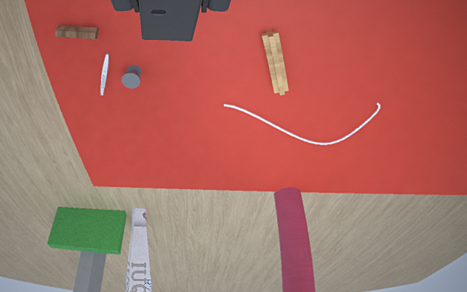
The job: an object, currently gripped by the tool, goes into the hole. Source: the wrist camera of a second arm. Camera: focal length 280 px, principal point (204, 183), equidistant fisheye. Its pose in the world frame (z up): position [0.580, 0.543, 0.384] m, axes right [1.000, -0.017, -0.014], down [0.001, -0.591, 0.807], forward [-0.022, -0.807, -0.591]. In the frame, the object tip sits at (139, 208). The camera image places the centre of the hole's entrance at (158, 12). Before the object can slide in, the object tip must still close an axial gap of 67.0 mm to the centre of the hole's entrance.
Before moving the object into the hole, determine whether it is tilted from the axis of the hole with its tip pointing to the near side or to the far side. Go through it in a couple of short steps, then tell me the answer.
Tip at (139, 208)
20 mm back along its center line: (138, 274)
If it were straight, that would be at (141, 272)
The difference has a component of 2.3 px to the near side
At about 0.94 px/mm, that's 2.3 / 0.94 = 2.4 mm
Its back end leans asin(2.4 / 20) = 7° that way, so its tip points to the far side
Final answer: far side

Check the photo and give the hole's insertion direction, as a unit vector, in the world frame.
[0.00, 0.57, -0.82]

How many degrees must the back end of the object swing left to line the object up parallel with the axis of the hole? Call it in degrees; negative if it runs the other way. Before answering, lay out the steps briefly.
Tip at (139, 208)
20 mm back along its center line: (138, 274)
If it were straight, that would be at (141, 272)
The difference has a component of 3.1 px left
At about 3.24 px/mm, that's 3.1 / 3.24 = 1.0 mm
Its back end leans asin(1.0 / 20) = 3° that way, so its tip points right
Final answer: -3

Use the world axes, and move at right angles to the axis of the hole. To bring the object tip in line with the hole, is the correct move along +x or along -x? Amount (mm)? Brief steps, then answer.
Move right ≈ 3.3 mm, along [0.97, -0.19, -0.13]
Move to the far side ≈ -1.0 mm, along [-0.23, -0.80, -0.56]
x: 3.3 × 0.97 + -1.0 × -0.23 = 3.4 mm
Final answer: +x, 3.4 mm

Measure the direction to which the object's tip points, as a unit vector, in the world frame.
[0.02, 0.46, -0.89]

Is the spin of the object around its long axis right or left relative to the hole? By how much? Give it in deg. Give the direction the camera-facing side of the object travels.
Can't tell exactly from this view: somewhere between 2° left and 30° right. I'd look again from closer, or from another side.

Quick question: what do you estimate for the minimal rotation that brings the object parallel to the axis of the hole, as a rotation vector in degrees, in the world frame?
[8, 1, 1]
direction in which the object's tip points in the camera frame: [0.02, -0.99, 0.16]
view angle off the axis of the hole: 54°
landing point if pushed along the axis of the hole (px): (148, 13)
